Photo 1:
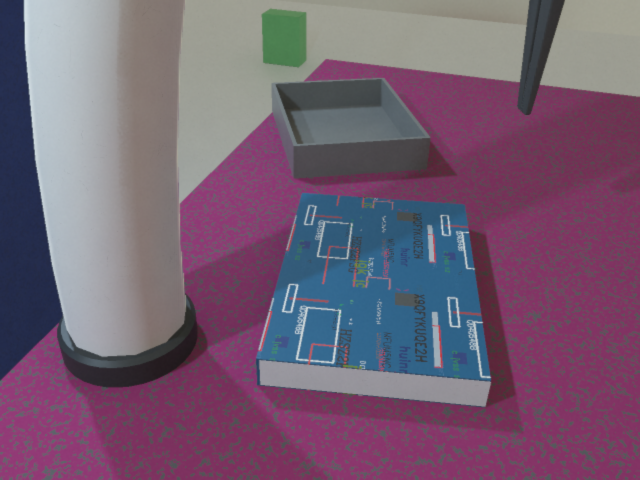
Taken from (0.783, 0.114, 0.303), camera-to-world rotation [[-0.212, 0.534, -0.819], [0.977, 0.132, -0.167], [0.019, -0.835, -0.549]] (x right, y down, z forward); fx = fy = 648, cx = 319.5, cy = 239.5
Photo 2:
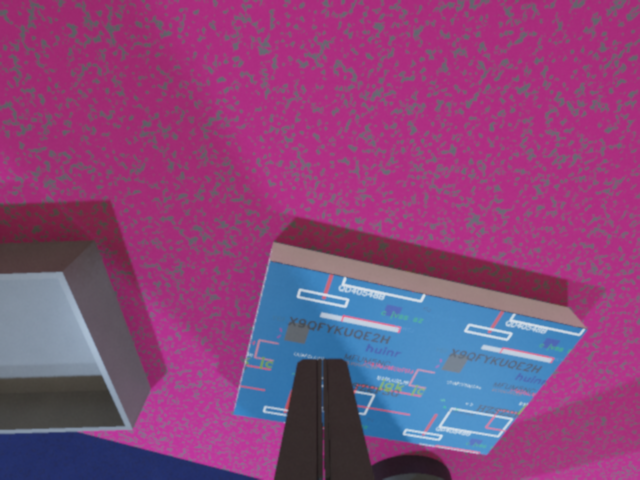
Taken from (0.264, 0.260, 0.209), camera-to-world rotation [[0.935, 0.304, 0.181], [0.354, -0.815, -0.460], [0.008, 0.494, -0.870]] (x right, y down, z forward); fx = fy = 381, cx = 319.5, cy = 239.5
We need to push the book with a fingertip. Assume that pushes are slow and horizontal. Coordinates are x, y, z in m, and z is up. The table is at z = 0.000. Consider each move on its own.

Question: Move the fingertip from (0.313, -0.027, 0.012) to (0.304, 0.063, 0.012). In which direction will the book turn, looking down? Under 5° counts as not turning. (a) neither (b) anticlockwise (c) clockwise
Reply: c

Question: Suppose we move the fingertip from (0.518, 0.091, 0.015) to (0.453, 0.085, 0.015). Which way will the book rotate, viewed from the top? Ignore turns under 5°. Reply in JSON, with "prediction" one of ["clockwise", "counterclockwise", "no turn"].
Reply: {"prediction": "no turn"}

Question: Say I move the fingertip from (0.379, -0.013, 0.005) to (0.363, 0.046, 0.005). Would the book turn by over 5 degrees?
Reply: Yes

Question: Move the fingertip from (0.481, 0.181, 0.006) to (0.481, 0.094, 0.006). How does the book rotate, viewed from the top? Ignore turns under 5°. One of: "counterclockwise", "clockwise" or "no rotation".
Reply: clockwise

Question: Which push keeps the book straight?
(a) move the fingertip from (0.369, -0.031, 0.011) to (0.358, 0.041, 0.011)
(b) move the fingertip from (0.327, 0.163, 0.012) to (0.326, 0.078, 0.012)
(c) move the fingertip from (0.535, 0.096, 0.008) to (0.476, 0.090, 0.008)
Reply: (c)

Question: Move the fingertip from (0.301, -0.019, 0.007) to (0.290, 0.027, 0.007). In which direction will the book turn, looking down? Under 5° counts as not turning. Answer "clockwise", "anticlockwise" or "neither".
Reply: clockwise
